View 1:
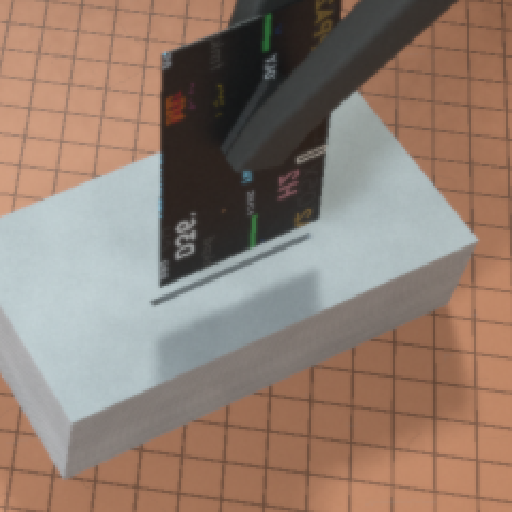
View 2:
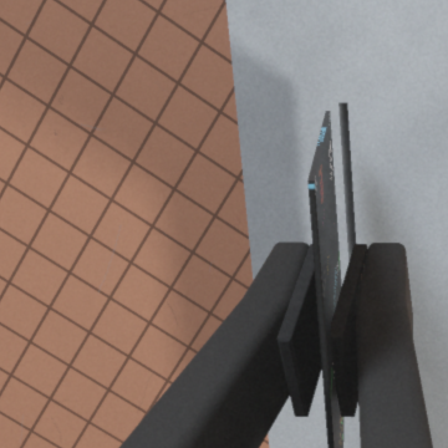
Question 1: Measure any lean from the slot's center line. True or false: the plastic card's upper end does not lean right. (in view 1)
true

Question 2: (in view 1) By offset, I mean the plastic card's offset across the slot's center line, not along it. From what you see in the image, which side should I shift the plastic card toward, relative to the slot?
The left

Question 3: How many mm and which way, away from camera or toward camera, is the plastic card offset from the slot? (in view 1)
0.8 mm toward the camera.

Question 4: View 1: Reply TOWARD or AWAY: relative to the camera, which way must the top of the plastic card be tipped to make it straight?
TOWARD
